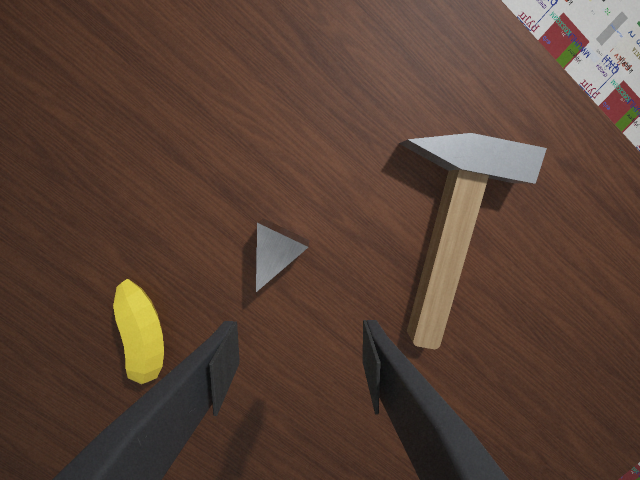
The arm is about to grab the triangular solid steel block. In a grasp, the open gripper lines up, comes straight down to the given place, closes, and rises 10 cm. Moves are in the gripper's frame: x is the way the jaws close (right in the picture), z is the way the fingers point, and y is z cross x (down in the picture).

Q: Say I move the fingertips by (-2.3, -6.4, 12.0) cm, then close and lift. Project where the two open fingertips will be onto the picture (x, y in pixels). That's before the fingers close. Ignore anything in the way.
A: (243, 203) and (318, 202)

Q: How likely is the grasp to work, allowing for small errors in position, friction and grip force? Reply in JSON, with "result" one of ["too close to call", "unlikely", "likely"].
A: {"result": "unlikely"}
